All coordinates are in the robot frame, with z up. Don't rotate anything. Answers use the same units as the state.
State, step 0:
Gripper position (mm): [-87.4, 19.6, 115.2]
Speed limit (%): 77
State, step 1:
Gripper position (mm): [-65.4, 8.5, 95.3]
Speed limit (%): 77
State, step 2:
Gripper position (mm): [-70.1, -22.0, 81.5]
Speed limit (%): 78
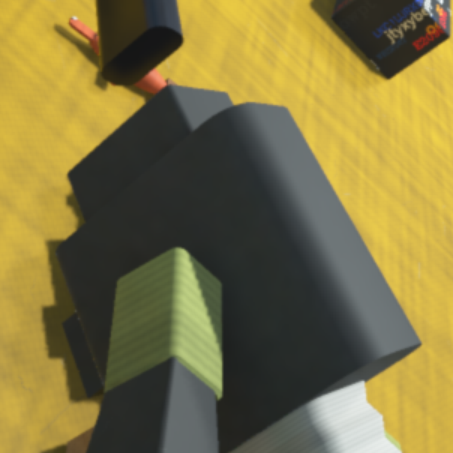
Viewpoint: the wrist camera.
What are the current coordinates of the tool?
[-70.1, -22.0, 81.5]

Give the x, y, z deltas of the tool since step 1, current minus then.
[-4.7, -30.5, -13.8]
